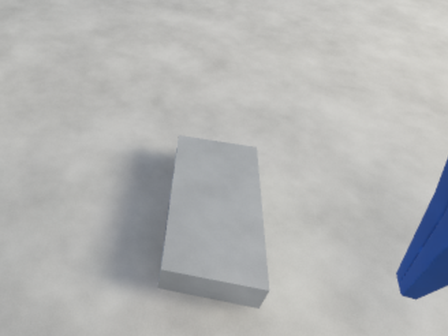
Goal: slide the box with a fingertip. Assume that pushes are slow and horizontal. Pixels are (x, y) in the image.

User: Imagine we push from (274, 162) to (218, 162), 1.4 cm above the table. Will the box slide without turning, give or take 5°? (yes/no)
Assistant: no
